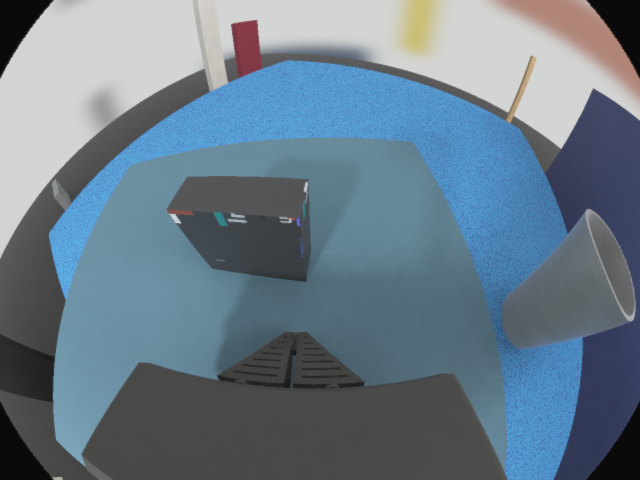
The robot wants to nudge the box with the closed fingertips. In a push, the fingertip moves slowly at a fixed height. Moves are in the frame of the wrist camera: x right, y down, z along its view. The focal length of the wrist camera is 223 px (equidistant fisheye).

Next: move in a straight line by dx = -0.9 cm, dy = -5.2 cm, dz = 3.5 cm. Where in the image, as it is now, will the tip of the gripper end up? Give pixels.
[288, 242]

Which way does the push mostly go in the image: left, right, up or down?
up

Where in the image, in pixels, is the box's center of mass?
[248, 233]

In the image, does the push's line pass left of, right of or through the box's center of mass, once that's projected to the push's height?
Right of it

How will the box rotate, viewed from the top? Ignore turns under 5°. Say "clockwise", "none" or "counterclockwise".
counterclockwise

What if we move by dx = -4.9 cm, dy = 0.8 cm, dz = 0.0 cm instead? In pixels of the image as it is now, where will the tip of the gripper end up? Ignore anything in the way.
[219, 340]
